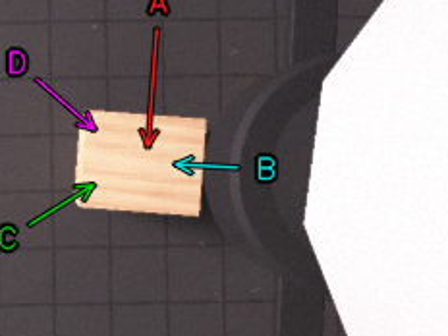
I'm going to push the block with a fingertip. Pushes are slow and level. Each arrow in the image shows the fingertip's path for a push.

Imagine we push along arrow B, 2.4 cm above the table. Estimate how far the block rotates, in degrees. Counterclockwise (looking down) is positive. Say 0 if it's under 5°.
0
